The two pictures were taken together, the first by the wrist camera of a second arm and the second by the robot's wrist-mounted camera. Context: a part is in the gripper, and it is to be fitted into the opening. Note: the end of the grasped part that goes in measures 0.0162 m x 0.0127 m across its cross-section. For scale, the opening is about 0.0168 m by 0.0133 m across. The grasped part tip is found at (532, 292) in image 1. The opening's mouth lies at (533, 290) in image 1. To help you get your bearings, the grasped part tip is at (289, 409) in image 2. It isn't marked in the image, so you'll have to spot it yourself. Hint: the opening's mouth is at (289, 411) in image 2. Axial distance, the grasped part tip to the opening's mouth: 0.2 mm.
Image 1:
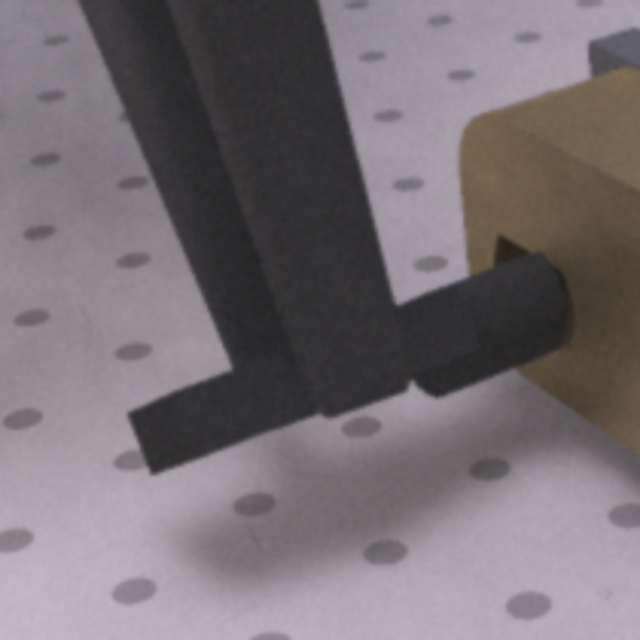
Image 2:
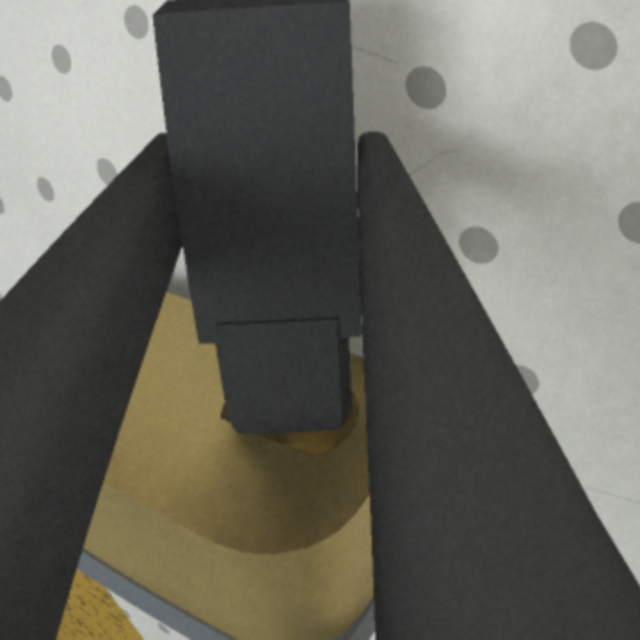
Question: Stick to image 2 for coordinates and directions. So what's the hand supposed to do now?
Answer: Turn the part 32.3° clockwise, as seen from its back end. Then guide it straight in.
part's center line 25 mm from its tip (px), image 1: (363, 357)
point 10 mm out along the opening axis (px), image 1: (467, 315)
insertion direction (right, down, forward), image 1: [0.82, -0.33, 0.47]
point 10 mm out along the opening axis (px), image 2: (282, 351)
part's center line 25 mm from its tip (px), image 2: (272, 242)
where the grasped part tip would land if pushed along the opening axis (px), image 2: (289, 410)
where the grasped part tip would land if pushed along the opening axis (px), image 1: (533, 292)
